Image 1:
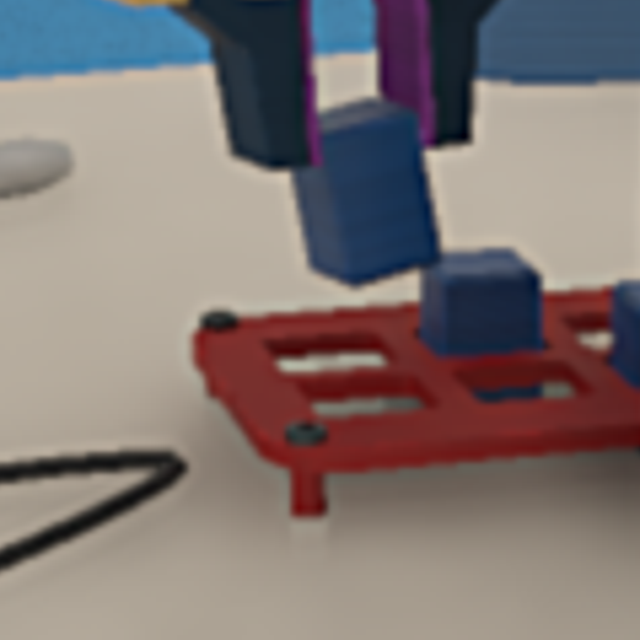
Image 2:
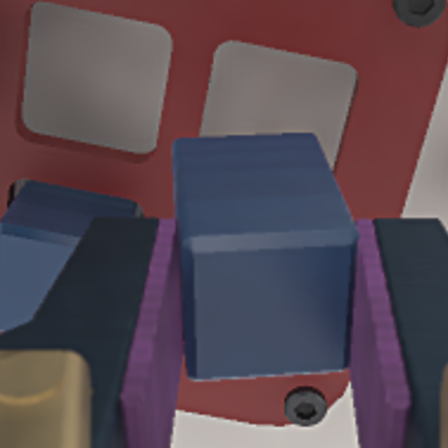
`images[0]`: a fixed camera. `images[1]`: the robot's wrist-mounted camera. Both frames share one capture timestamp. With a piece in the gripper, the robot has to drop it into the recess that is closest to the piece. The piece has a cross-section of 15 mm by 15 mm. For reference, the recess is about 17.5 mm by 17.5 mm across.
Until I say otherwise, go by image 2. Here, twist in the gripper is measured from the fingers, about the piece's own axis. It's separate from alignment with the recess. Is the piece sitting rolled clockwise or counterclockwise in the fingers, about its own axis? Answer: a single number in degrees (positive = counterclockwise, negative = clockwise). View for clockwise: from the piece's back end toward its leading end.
-1
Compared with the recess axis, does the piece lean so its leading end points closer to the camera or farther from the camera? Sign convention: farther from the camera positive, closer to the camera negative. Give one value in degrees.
-4
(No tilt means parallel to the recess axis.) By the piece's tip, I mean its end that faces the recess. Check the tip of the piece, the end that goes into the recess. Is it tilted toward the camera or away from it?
Toward the camera
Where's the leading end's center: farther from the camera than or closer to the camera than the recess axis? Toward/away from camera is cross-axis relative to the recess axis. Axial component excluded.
farther
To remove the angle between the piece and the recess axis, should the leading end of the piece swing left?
no
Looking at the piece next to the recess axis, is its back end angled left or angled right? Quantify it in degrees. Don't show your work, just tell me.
right, 8 degrees
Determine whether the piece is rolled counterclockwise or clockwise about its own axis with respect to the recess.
counterclockwise
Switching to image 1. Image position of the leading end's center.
(377, 269)
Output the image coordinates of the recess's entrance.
(367, 394)
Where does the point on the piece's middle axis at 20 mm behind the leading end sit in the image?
(350, 128)
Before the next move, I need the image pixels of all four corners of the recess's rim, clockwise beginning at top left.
(292, 382), (413, 372), (444, 407), (320, 418)
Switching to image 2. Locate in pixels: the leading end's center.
(244, 196)
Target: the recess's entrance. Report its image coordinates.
(275, 122)
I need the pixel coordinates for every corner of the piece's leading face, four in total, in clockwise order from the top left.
(180, 142), (307, 137), (302, 246), (184, 252)
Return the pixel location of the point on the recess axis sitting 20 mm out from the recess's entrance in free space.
(273, 185)
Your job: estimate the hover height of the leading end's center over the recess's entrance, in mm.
16.8 mm
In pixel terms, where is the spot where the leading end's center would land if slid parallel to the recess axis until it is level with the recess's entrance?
(249, 142)
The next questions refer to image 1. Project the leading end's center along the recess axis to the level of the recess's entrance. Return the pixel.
(380, 386)
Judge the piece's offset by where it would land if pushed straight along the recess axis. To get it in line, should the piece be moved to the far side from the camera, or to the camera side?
To the camera side, 3.7 mm.
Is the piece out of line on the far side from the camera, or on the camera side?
On the far side from the camera, 3.7 mm.
